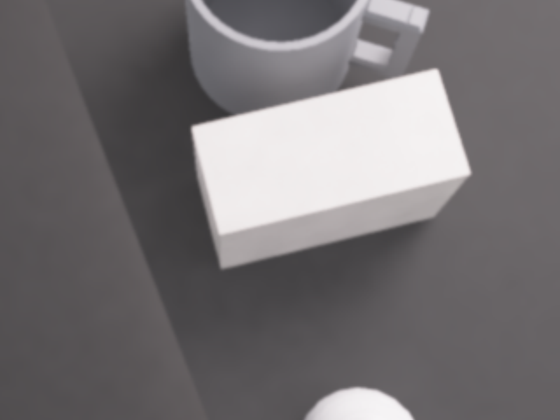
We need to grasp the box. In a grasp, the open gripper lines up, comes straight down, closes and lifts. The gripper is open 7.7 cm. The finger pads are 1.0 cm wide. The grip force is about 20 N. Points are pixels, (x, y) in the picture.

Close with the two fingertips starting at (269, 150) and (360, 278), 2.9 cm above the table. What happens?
A finger hits the box on the way in.
